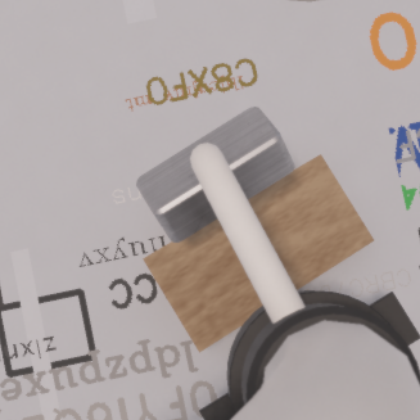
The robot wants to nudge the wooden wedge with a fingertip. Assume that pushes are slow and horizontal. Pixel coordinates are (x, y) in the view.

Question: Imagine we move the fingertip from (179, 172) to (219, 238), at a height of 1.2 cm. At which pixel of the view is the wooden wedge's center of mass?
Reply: (236, 265)

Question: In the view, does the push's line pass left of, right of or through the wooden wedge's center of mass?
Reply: Through it

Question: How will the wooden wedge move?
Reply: It slides along with almost no turn.
